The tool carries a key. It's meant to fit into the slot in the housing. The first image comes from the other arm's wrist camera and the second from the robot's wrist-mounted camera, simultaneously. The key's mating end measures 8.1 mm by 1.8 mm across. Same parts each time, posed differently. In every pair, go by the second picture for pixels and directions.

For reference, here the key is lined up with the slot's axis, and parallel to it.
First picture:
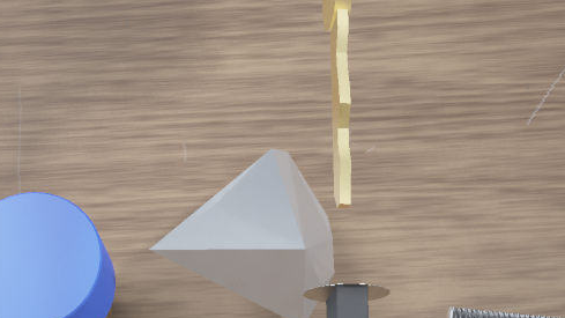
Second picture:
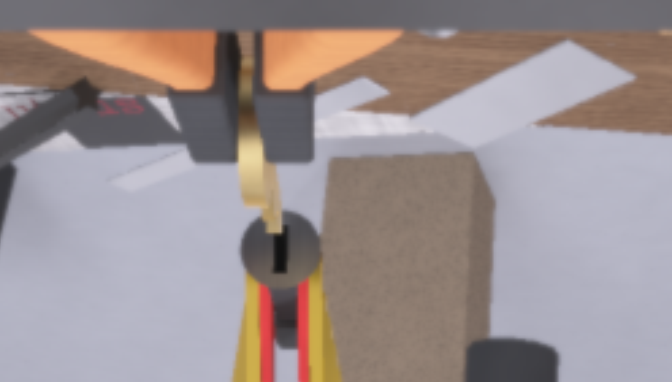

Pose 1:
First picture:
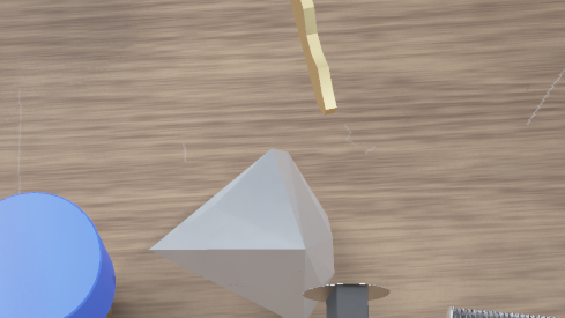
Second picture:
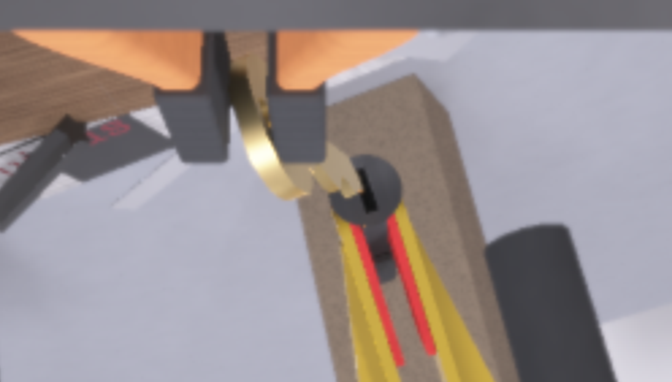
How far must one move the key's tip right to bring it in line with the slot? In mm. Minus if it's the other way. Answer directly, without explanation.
0.7
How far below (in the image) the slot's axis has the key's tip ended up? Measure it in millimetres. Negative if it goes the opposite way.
6.8
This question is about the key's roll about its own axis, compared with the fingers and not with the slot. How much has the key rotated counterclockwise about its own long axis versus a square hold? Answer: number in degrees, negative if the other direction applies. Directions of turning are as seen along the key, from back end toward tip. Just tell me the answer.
18
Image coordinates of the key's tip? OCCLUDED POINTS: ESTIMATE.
(354, 184)
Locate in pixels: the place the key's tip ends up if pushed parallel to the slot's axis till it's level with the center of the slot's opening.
(361, 225)
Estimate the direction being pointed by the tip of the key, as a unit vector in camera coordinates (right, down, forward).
[0.26, 0.19, 0.95]
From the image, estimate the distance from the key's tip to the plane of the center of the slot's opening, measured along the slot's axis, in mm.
28.8 mm
